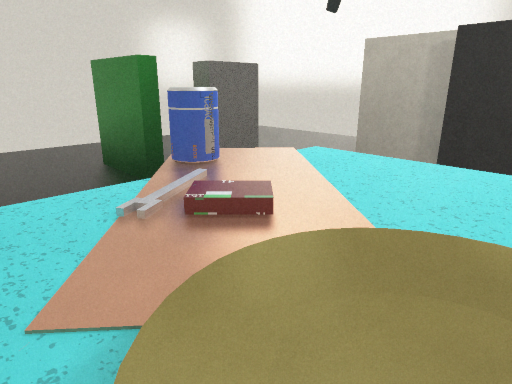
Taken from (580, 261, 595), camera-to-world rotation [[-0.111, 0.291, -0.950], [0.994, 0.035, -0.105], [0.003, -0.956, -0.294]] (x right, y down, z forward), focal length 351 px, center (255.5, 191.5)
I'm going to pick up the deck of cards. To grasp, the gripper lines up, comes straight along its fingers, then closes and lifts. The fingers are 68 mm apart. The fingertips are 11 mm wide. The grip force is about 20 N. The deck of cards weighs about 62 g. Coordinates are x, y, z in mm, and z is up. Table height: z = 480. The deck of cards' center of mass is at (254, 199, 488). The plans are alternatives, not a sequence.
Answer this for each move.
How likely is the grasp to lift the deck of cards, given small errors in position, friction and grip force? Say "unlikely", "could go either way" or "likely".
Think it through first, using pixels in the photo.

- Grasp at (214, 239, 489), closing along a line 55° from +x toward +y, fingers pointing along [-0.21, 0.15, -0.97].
Open fingertips: (250, 180) and (299, 191)
Their height above the table: 9 mm
Way in: clear.
The fingers overlap it by 9 mm from their tips.
They meet a corner or a slope.
That's too steep for friction to hold.
Answer: unlikely

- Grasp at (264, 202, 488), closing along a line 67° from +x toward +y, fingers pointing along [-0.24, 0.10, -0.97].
Open fingertips: (203, 194) and (262, 205)
Their height above the table: 8 mm
Way in: a finger hits the deck of cards at (198, 188).
Answer: unlikely

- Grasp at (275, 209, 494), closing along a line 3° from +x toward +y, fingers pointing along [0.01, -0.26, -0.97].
Open fingertips: (232, 210) and (240, 187)
Their height above the table: 14 mm
Way in: a finger hits the deck of cards at (245, 185).
Answer: unlikely

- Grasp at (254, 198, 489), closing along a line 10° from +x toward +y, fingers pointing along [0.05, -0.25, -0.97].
Open fingertips: (229, 186) and (228, 207)
Their height above the table: 9 mm
Way in: clear.
The fingers overlap it by 9 mm from their tips.
Width at the pads: 58 mm
Once gripped, the pads press on it head-on.
Weight: about 62 g
Center of mass: (230, 196)
The pads can hold that.
Answer: likely

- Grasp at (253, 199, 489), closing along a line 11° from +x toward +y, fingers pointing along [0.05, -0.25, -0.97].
Open fingertips: (230, 186) and (230, 207)
Their height above the table: 9 mm
Way in: clear.
The fingers overlap it by 10 mm from their tips.
Width at the pads: 58 mm
Once gripped, the pads press on it head-on.
Weight: about 62 g
Center of mass: (230, 196)
The pads can hold that.
Answer: likely

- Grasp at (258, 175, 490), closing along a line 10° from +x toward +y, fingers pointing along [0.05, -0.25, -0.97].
Open fingertips: (207, 185) and (202, 206)
Their height above the table: 10 mm
Way in: clear.
The fingers overlap it by 8 mm from their tips.
Width at the pads: 58 mm
Once gripped, the pads press on it head-on.
Weight: about 62 g
Center of mass: (230, 196)
The pads can hold that.
Answer: likely

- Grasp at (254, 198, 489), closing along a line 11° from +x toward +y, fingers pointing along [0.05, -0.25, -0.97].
Open fingertips: (229, 185) and (229, 206)
Their height above the table: 9 mm
Way in: clear.
The fingers overlap it by 9 mm from their tips.
Width at the pads: 58 mm
Once gripped, the pads press on it head-on.
Weight: about 62 g
Center of mass: (230, 196)
The pads can hold that.
Answer: likely

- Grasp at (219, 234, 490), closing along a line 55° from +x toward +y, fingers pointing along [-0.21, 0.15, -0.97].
Open fingertips: (245, 180) and (294, 192)
Their height above the table: 10 mm
Way in: clear.
The fingers overlap it by 8 mm from their tips.
They meet a corner or a slope.
That's too steep for friction to hold.
Answer: unlikely
